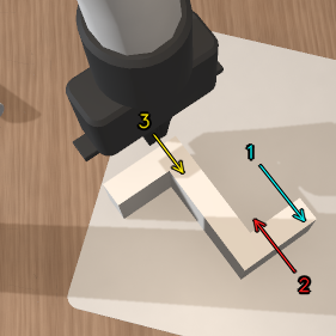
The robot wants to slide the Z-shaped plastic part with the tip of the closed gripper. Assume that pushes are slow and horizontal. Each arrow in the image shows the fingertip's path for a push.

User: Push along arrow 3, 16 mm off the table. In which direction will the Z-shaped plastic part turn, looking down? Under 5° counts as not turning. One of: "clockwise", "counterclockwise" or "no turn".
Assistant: no turn
